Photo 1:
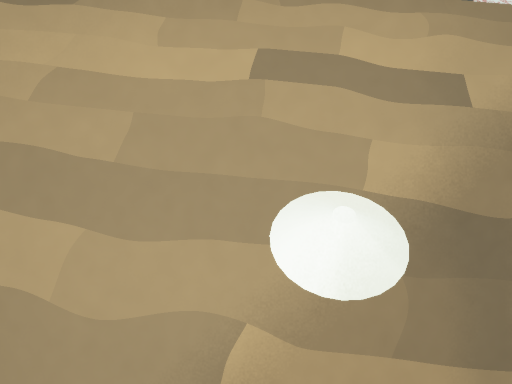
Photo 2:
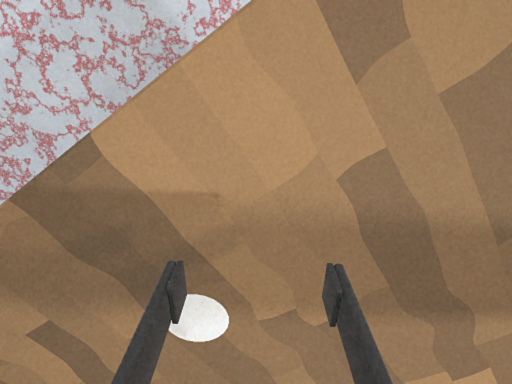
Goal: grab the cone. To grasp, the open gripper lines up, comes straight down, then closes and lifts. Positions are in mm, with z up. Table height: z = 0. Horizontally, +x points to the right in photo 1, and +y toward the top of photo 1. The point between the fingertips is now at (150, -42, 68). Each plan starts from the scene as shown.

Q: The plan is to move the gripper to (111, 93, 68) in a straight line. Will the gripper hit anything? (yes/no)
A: no

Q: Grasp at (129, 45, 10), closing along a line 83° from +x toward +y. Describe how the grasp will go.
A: The fingers miss it, and close on air.

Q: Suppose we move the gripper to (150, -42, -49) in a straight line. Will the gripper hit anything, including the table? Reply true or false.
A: true

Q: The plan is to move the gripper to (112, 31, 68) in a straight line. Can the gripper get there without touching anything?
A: Yes

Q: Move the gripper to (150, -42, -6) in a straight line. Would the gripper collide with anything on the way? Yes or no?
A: Yes

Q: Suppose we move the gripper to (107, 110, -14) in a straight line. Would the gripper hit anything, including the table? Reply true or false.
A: true
